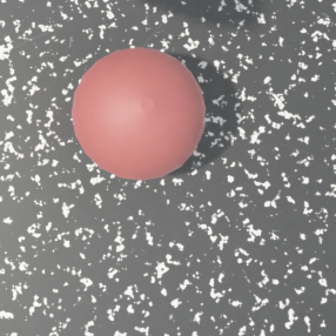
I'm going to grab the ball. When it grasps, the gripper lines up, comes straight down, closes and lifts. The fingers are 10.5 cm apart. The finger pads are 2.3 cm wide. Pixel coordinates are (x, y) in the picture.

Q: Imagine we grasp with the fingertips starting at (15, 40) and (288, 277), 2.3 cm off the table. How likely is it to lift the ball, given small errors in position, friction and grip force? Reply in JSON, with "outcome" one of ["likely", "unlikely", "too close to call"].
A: {"outcome": "likely"}
